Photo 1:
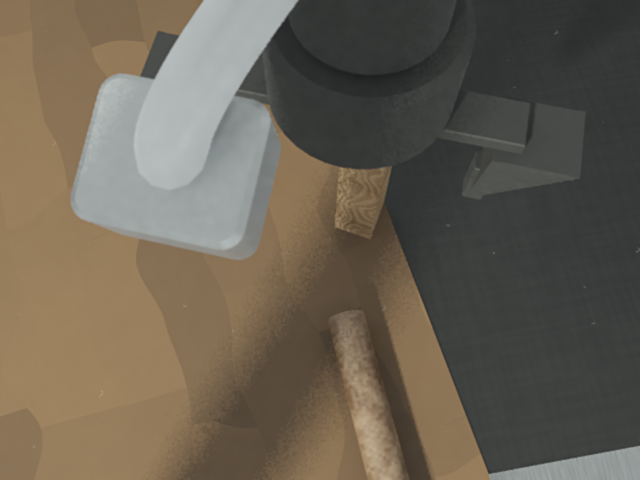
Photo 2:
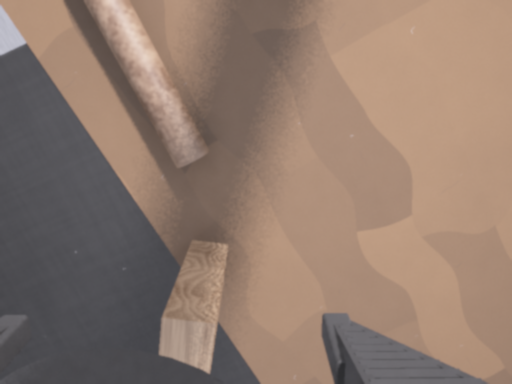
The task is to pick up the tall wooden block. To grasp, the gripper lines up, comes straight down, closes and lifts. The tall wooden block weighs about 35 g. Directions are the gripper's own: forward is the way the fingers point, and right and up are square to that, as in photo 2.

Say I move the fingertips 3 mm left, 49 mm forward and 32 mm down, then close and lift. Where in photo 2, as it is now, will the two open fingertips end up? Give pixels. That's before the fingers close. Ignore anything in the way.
(89, 326) and (296, 325)

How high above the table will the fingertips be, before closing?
79 mm

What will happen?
It's held firmly, and lifts cleanly.

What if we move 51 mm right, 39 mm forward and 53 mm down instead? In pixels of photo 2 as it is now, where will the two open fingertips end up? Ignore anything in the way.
(202, 378) and (412, 377)

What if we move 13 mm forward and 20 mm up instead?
(41, 255) and (317, 254)
